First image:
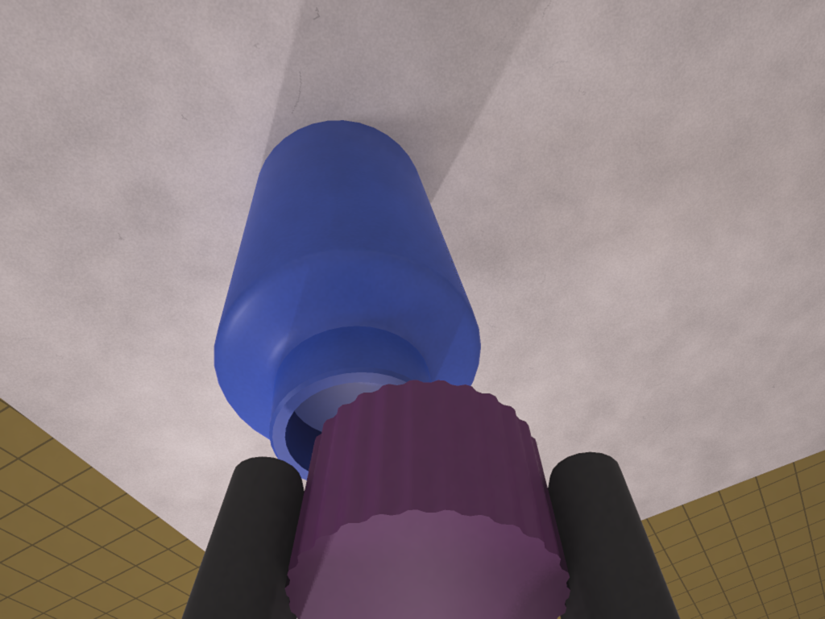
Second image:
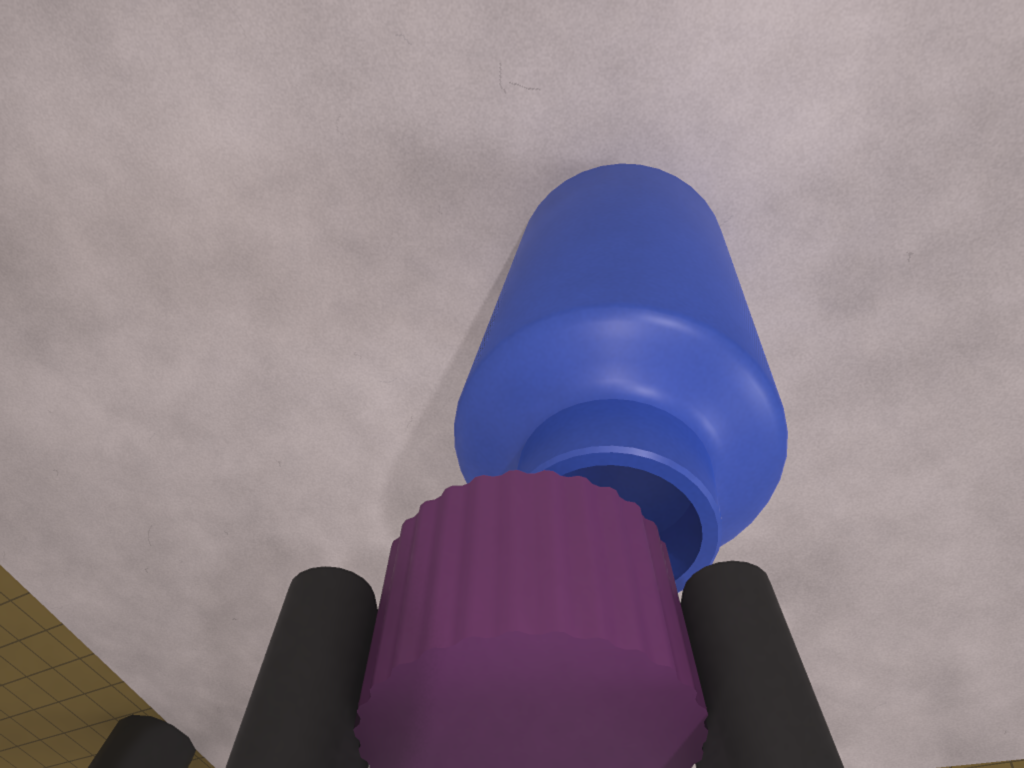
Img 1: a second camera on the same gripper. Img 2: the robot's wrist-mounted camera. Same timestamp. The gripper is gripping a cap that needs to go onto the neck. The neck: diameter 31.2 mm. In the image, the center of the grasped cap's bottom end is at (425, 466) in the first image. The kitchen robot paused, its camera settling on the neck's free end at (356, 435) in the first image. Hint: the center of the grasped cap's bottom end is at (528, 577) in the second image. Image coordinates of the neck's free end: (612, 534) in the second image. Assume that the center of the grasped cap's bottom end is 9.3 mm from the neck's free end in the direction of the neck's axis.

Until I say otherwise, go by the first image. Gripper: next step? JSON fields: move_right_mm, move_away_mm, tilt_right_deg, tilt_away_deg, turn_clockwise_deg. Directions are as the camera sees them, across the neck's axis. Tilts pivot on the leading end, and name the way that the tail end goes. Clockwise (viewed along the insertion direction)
{"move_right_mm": -11.2, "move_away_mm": 0.0, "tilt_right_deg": 8, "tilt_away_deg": 2, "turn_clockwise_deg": 0}
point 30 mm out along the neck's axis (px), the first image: (367, 596)
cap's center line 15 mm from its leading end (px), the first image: (426, 545)
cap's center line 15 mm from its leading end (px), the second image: (529, 676)
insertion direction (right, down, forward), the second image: [0.14, -0.52, 0.84]
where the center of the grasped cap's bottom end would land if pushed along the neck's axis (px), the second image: (535, 530)
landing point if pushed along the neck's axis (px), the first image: (417, 426)
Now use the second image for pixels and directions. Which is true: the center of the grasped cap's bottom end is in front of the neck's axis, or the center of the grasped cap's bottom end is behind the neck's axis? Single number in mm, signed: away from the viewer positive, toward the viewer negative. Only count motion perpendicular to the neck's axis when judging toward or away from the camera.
0.9
